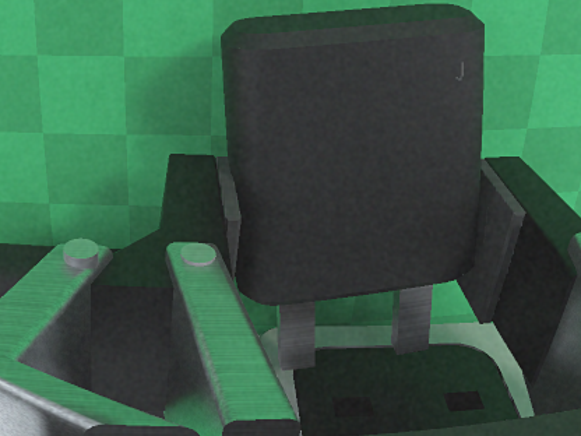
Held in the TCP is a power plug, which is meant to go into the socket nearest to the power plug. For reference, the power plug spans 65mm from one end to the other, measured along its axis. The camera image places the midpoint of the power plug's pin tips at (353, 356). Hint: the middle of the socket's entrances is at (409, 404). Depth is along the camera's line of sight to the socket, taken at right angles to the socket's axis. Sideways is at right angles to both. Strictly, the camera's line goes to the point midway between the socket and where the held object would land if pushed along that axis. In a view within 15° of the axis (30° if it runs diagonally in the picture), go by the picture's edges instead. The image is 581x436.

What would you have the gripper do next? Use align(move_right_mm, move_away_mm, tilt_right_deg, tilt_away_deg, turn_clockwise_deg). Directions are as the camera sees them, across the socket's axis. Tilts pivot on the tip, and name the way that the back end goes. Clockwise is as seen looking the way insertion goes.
align(12.8, -3.5, 10, -5, 3)

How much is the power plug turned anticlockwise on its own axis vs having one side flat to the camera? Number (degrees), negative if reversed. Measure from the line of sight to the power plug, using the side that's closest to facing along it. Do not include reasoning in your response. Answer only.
14
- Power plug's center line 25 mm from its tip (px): (355, 242)
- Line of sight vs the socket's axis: 46°
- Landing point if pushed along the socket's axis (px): (348, 376)
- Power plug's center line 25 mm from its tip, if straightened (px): (378, 252)
